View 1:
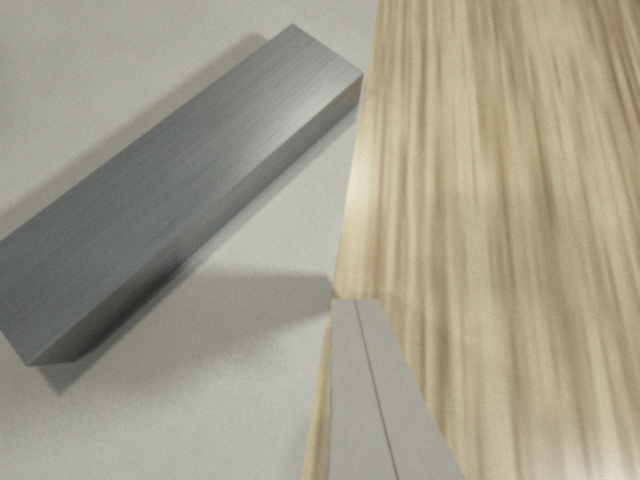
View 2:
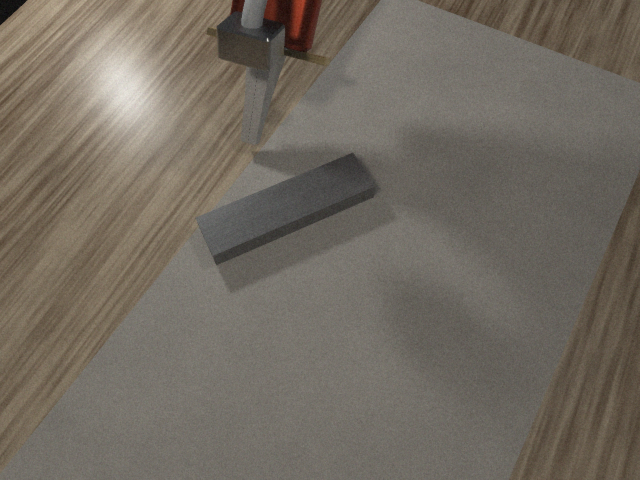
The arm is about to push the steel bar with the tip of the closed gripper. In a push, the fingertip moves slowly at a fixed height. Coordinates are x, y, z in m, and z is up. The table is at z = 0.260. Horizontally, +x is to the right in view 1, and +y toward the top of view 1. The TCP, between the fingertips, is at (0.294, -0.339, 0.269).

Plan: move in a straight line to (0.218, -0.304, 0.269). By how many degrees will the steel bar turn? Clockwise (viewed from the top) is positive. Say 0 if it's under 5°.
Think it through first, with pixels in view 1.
The push goes from (353, 308) to (119, 197).
In view 1, it goes mostly left.
The center of mass is at (196, 172).
The push's line passes below the center of mass.
Pushing left, below the center of mass, turns it clockwise.
Answer: 27
